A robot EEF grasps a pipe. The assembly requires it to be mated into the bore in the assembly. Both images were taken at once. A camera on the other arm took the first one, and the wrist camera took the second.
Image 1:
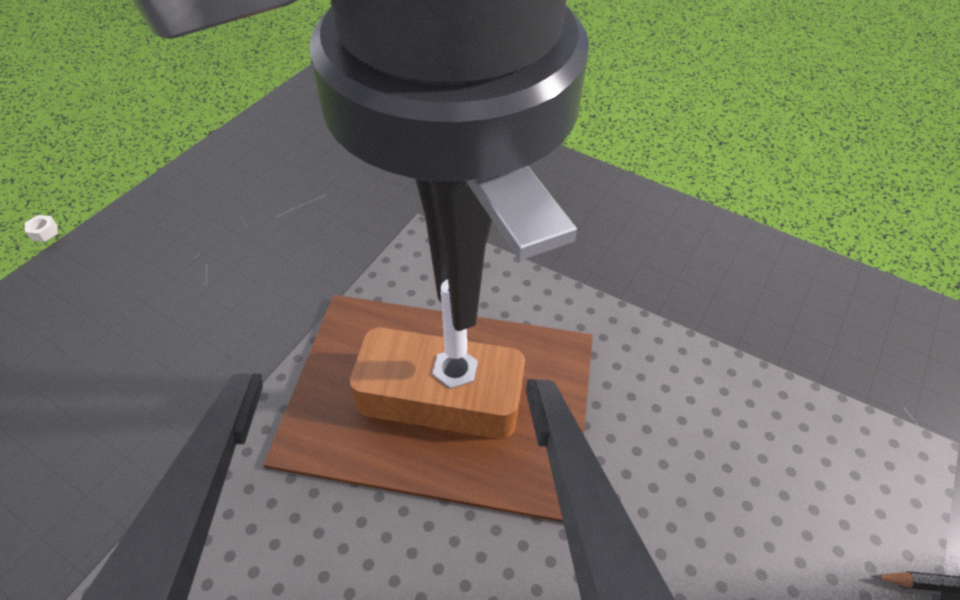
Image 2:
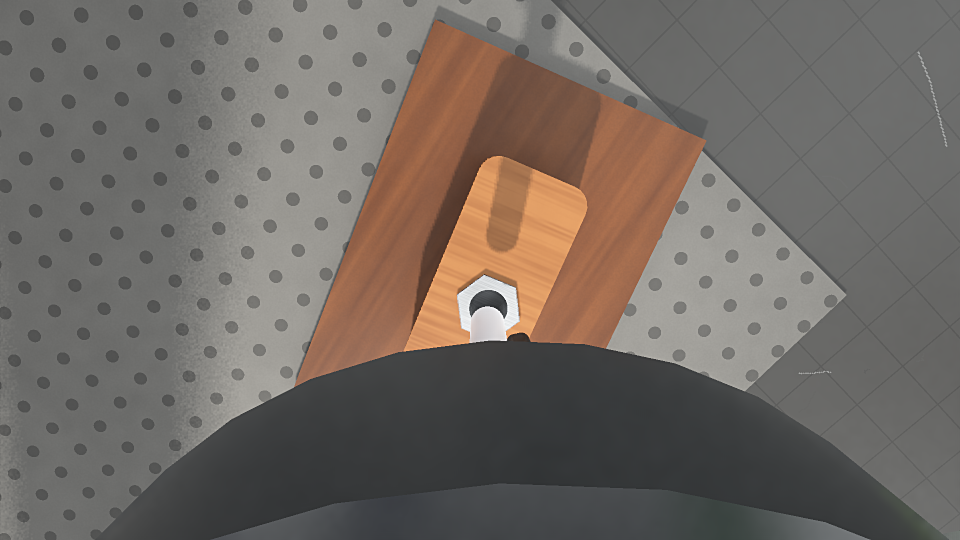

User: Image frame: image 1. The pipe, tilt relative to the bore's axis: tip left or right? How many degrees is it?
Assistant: 0°

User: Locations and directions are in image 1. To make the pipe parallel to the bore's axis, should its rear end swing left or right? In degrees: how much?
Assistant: 0°

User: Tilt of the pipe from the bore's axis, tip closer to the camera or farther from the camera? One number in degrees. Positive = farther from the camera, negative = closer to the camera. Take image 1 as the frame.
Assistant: 0

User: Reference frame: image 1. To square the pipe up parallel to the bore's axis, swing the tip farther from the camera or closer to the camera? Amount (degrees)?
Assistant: 0°
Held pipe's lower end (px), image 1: [455, 349]
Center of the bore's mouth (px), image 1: [455, 366]
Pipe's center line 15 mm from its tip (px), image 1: [455, 332]
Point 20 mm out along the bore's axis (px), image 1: [454, 345]
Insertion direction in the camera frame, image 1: [-0.01, 0.62, 0.78]
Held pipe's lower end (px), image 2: [487, 322]
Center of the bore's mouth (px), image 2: [488, 308]
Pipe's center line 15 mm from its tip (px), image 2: [488, 335]
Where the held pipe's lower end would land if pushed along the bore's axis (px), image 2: [486, 309]
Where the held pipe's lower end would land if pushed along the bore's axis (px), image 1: [456, 367]

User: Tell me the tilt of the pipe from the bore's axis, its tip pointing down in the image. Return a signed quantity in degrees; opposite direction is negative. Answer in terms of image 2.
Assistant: 0
